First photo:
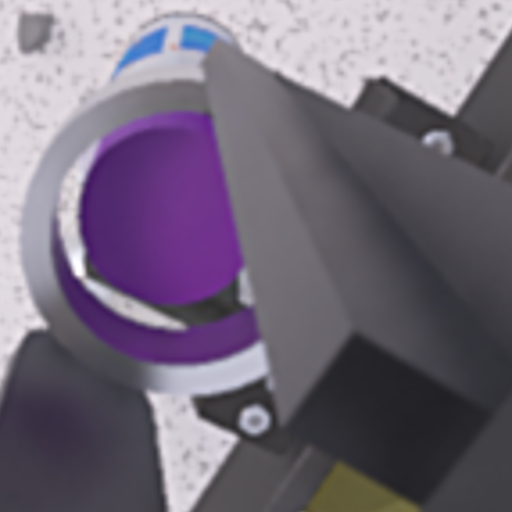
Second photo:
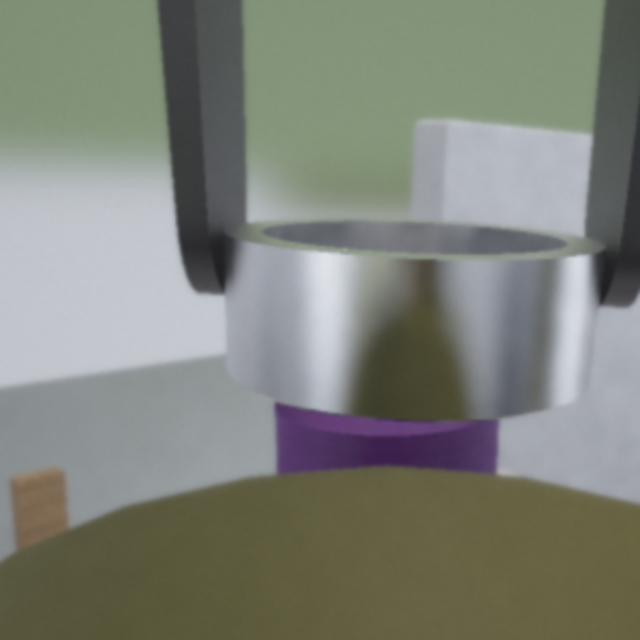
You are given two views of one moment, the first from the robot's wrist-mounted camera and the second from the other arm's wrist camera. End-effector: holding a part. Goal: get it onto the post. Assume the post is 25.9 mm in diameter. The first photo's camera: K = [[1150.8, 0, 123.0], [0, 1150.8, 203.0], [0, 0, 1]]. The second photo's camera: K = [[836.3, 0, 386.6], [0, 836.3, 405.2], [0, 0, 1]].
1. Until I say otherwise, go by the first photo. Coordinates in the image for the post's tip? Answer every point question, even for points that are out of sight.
(168, 217)
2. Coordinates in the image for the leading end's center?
(179, 213)
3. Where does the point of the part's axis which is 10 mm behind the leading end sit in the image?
(181, 232)
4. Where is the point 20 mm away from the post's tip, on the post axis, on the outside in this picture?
(163, 261)
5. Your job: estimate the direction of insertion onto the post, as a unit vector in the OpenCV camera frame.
[0.07, -0.26, 0.96]
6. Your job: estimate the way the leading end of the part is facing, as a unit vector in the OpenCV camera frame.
[0.03, -0.24, 0.97]
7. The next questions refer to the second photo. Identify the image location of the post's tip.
(387, 401)
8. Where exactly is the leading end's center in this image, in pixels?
(408, 366)
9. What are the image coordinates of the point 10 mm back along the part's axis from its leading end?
(412, 278)
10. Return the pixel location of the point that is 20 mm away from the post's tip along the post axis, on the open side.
(387, 224)
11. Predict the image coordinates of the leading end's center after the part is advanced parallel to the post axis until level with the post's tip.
(407, 402)
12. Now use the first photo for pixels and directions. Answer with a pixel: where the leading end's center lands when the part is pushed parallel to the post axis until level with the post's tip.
(180, 205)
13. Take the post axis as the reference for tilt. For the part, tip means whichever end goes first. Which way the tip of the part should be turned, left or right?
It should be turned to the right.
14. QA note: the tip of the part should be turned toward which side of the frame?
Right
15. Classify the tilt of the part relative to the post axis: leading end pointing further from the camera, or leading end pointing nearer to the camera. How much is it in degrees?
further, 1.4 degrees
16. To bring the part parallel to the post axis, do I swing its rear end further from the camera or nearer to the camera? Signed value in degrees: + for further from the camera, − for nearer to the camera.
1.4
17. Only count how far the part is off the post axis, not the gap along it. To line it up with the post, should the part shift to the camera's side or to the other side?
the other side
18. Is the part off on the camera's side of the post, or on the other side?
the camera's side
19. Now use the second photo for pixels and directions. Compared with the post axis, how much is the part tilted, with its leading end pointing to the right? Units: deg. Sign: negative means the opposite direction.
-2.2
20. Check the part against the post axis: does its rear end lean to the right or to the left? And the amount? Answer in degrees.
right, 2.2 degrees
